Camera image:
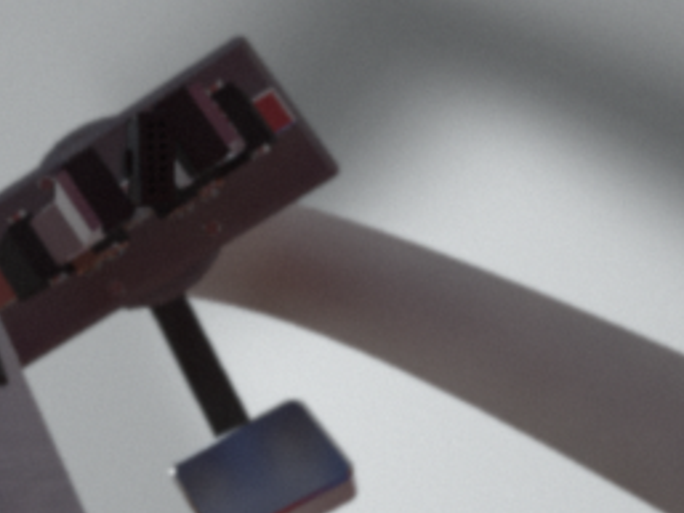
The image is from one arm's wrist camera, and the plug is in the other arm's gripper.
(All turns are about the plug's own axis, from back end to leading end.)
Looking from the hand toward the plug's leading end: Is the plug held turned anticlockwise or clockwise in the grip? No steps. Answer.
Anticlockwise
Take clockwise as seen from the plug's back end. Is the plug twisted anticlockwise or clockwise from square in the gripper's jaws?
Anticlockwise
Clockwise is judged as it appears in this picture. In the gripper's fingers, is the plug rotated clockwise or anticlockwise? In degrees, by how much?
31 degrees clockwise
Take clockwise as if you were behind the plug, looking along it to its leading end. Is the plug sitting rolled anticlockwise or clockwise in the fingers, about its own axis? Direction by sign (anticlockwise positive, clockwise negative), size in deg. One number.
31
